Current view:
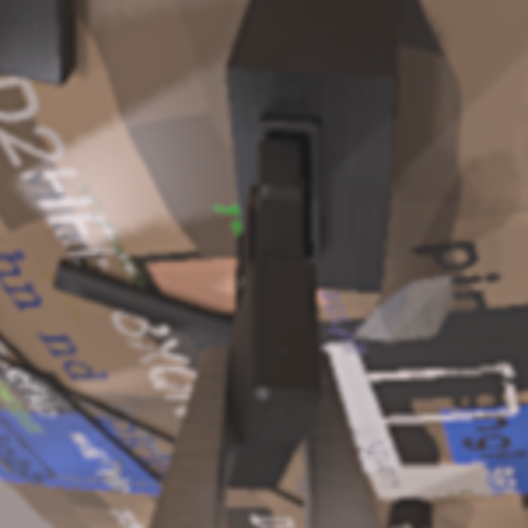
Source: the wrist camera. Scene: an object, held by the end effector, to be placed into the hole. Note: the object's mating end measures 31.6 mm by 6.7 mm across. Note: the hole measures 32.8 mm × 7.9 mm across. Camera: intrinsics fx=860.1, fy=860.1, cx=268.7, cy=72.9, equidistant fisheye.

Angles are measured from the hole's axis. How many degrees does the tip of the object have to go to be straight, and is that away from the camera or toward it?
4°, away from the camera

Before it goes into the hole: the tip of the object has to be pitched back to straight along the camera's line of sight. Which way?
Away from the lens

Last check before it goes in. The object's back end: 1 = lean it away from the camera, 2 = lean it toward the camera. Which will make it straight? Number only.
2

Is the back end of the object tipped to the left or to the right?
right

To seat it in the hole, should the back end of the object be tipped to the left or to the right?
left

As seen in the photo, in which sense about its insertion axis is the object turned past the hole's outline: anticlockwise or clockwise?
clockwise

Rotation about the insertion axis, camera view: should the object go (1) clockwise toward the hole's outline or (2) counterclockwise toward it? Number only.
2

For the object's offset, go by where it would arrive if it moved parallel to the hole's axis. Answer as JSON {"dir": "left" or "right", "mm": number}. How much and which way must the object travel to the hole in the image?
{"dir": "right", "mm": 4.6}

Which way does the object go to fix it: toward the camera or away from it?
Away from the camera, 3.2 mm.

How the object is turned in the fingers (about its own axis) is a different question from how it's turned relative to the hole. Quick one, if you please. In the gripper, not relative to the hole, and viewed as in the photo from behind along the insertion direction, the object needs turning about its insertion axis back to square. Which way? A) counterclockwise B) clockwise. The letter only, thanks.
A
